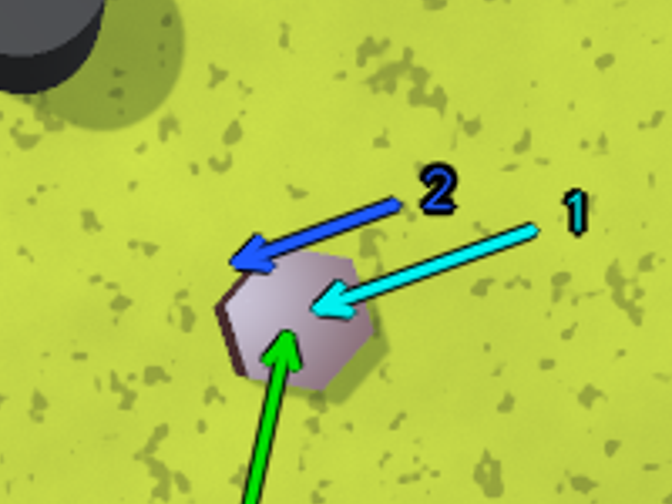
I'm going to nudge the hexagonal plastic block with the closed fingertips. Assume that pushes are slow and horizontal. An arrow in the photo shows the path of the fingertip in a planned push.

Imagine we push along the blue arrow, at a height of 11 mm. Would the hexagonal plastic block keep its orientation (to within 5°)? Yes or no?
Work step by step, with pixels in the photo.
The push goes from [394, 204] to [238, 262].
In the photo, it goes mostly left.
The center of mass is at [291, 319].
The push's line passes above the center of mass.
Pushing left, above the center of mass, turns it counterclockwise.
Answer: No
